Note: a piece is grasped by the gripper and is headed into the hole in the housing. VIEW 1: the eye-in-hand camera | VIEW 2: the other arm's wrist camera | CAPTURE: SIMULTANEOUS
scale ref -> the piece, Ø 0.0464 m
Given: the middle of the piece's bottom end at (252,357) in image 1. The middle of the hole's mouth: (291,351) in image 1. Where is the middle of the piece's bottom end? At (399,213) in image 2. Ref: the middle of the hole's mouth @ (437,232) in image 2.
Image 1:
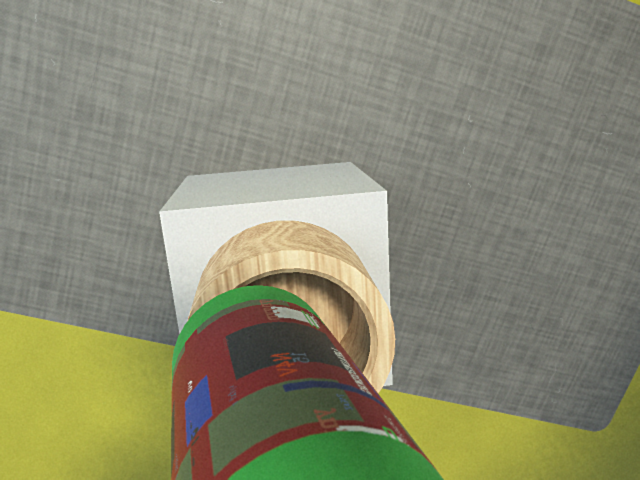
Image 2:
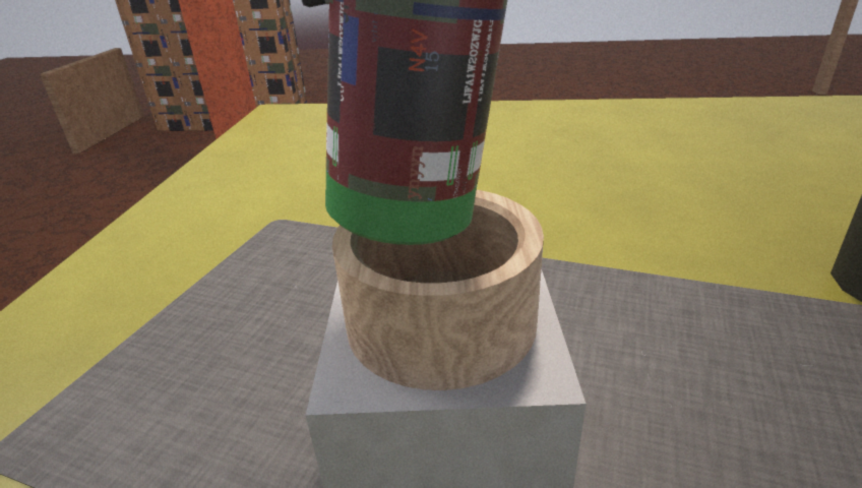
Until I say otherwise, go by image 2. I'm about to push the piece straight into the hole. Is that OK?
Not yet. Swing the piece's back end 9° to the left and 3° toward the viewer, pivoting on its leading end. Shift the piece 12 mm to the right and 3 mm toward the viewer. Then slide it straight in.
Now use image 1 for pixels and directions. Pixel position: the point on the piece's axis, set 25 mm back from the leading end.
(266,399)
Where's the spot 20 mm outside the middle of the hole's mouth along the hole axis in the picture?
(295,386)
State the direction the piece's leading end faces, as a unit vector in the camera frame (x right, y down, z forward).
[-0.27, -0.21, 0.94]
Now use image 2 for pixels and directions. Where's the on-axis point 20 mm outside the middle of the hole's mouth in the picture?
(434,175)
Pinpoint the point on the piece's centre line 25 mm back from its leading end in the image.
(406,136)
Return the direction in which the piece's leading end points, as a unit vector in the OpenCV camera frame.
[-0.11, 0.88, 0.47]
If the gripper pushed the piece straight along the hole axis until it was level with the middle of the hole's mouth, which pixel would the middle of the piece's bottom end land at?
(400,229)
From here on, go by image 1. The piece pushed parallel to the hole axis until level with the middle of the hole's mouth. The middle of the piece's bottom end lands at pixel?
(252,347)
